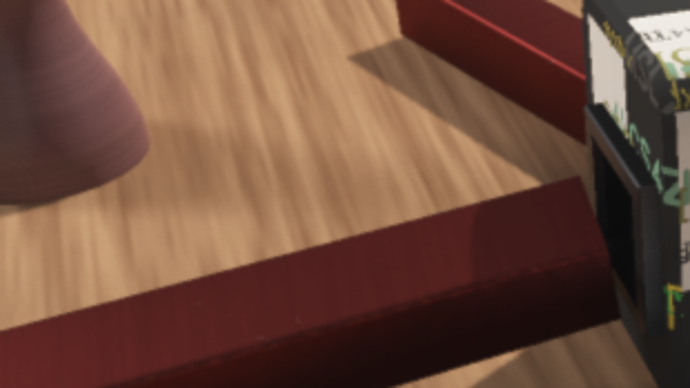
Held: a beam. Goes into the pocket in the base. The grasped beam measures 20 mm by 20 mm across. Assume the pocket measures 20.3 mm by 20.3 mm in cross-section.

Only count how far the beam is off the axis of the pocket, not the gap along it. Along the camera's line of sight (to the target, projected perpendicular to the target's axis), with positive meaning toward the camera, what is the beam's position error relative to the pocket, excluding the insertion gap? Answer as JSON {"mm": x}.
{"mm": -4.8}

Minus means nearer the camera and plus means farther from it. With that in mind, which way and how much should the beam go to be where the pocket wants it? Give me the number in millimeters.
-4.8 mm

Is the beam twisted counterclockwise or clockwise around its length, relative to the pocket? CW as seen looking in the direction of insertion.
clockwise

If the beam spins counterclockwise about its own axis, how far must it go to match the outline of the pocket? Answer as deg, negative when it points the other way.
12.0

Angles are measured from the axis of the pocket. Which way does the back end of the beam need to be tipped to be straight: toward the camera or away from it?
The back end needs to be tipped toward the camera.

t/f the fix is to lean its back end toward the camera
true

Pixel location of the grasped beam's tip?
[600, 247]

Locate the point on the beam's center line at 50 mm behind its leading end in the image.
[309, 330]

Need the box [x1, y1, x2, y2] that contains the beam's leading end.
[578, 171, 622, 322]

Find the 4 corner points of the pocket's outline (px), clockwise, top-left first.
[594, 144], [629, 199], [634, 298], [600, 240]

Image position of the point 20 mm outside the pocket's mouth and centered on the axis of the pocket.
[499, 244]

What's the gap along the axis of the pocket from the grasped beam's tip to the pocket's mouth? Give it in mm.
2.3 mm

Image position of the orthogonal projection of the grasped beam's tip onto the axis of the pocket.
[601, 223]

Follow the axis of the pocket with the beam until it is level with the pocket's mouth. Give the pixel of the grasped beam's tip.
[612, 244]
